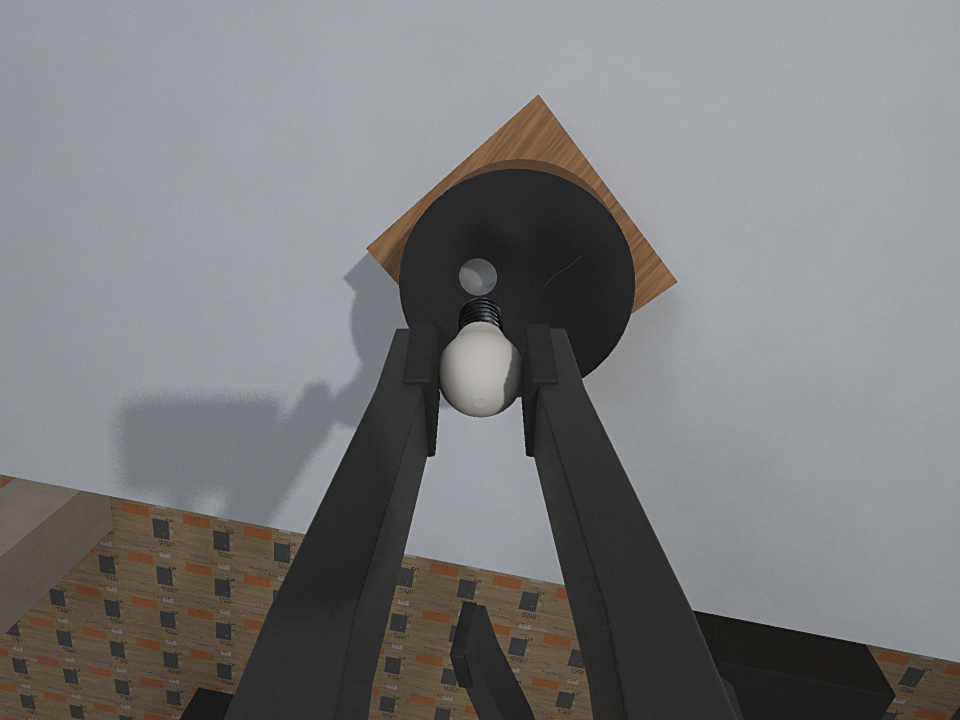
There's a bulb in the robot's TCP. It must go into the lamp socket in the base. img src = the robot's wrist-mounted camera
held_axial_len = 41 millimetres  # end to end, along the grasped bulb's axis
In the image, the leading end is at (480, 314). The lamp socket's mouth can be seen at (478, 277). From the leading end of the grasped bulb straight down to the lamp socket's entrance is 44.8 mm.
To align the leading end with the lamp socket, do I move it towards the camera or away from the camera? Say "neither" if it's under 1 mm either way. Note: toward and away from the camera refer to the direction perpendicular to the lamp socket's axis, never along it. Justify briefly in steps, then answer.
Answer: Leading end at (480, 314), lamp socket at (478, 277)
Gap along the axis ≈ 44.8 mm
Pushed straight in, it lands at (492, 277)
Its miss has a component of 4.7 px towards the camera
Scale that way ≈ 2.53 px/mm
Offset = 4.7 / 2.53 = 1.9 mm
Answer: Away
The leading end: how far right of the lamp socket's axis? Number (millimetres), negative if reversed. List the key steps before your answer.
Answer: Leading end at (480, 314), lamp socket at (478, 277)
Gap along the axis ≈ 44.8 mm
Pushed straight in, it lands at (492, 277)
Its miss has a component of 13.6 px right
Scale that way ≈ 2.61 px/mm
Offset = 13.6 / 2.61 = 5.2 mm
Answer: +5.2
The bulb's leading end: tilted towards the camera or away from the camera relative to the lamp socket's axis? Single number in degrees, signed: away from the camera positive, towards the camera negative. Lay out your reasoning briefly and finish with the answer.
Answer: Leading end at (480, 314)
30 mm back along its center line: (480, 375)
If it were straight, that would be at (469, 350)
The difference has a component of 21.5 px away from the camera
At about 3.36 px/mm, that's 21.5 / 3.36 = 6.4 mm
Its back end leans asin(6.4 / 30) = 12° that way, so its leading end points towards the camera
Answer: -12
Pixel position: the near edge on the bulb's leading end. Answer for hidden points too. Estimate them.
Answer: (487, 297)
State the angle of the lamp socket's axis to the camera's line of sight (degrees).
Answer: 16°
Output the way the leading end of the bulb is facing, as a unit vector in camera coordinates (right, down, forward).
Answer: [0.00, -0.61, 0.79]
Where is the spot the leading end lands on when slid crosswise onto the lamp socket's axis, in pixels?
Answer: (463, 314)
